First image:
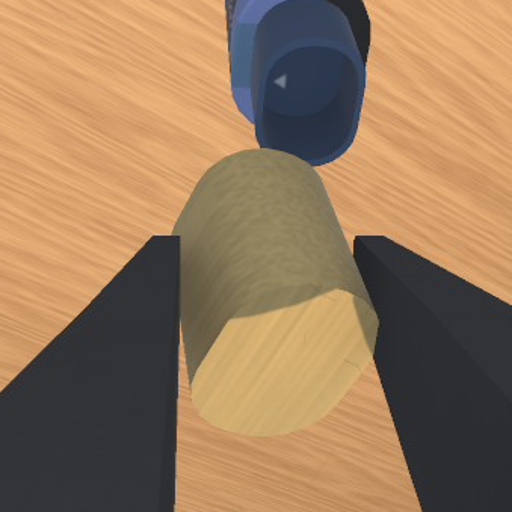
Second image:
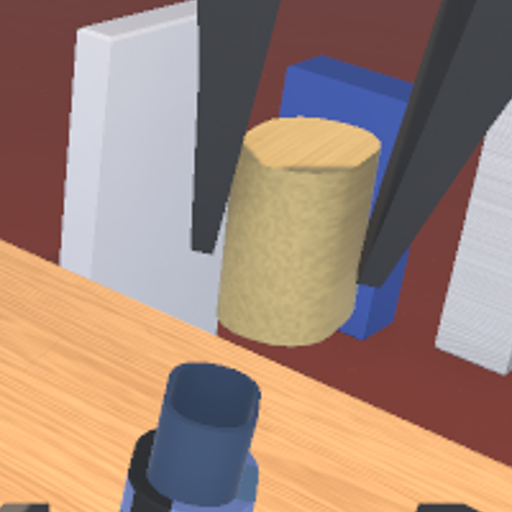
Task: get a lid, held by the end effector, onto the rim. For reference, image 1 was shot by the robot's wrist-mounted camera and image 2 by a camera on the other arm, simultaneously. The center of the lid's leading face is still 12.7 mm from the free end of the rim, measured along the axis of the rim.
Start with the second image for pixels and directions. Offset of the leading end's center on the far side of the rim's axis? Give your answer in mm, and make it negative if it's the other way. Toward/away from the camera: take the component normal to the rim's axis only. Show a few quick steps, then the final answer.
The second image: leading end at (285, 311), rim at (213, 395)
The first image: leading end at (246, 222), rim at (309, 105)
Let g be the gap along the axis, d the offset away from the second image's camera, and s the offset to the right in the second image
s ≈ 9.4 mm
In the second image it looks 19.1 mm out along the axis: 0.87 g + 0.49 d - 0.01 s = 19.1
In the first image it looks 16.9 mm out along the axis: 0.5 g + 0.81 d - 0.31 s = 16.9
Solving: g = 12.7 mm, d = 16.6 mm
Answer: 16.6

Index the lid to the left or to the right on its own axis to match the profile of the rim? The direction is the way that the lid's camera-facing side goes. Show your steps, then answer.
Across its leading end, its midline runs from (232, 295) to (340, 327)
Matched to the rim, that would run from (226, 304) to (344, 318)
So it's rolled about 22° to the left
Answer: Right

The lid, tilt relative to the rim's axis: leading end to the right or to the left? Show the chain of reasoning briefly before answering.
Leading end at (285, 311)
30 mm back along its center line: (305, 163)
If it were straight, that would be at (324, 166)
The difference has a component of 18.8 px to the left
At about 5.51 px/mm, that's 18.8 / 5.51 = 3.4 mm
Its back end leans asin(3.4 / 30) = 7° that way, so its leading end points to the right
Answer: Right

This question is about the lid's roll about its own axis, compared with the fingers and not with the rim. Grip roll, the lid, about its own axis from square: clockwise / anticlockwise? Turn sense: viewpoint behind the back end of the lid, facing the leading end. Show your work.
Across its leading end, its midline runs from (232, 295) to (340, 327)
Square in the fingers, that would run from (226, 305) to (344, 317)
So it's rolled about 25° clockwise
Answer: Clockwise

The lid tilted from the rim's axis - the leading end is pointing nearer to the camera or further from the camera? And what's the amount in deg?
0°

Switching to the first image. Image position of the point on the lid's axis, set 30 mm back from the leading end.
(279, 347)

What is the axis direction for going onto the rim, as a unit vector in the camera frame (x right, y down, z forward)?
[0.00, -0.59, 0.81]

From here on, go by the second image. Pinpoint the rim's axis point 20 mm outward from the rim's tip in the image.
(235, 302)

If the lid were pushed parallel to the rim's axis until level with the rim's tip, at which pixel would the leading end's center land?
(270, 367)

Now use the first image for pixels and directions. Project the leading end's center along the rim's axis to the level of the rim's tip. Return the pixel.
(242, 181)
